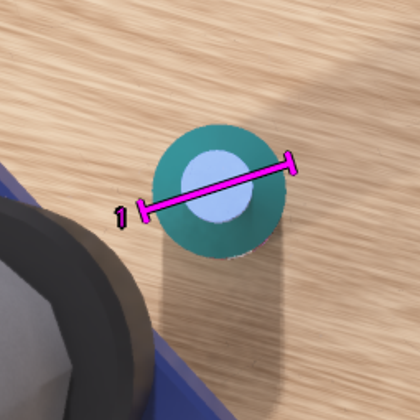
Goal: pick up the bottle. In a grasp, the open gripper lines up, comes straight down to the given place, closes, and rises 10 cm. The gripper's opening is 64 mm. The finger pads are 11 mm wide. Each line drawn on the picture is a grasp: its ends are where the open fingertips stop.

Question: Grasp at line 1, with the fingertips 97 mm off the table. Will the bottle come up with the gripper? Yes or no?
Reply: Yes
